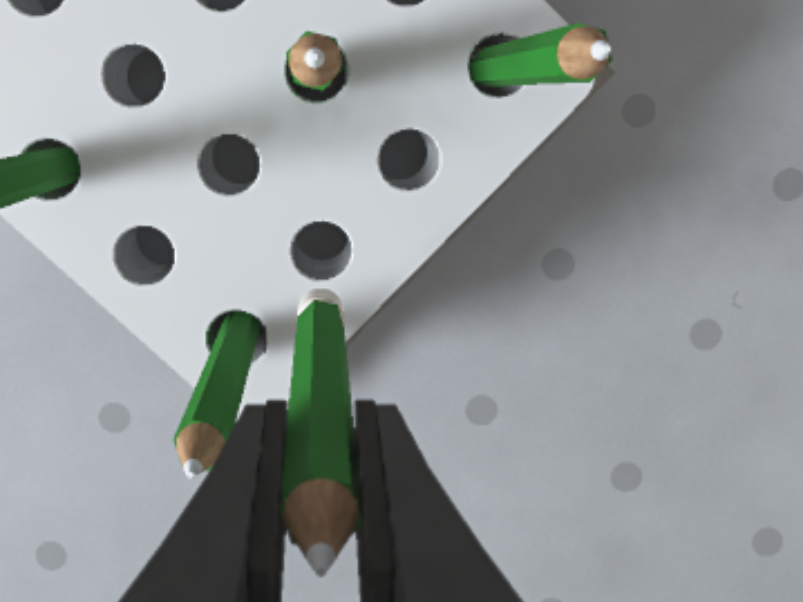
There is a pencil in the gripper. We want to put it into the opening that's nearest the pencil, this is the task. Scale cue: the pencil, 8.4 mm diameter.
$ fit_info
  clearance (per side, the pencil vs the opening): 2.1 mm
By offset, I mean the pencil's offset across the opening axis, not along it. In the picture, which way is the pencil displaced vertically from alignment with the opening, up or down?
Down
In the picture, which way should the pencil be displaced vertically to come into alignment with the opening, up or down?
Up
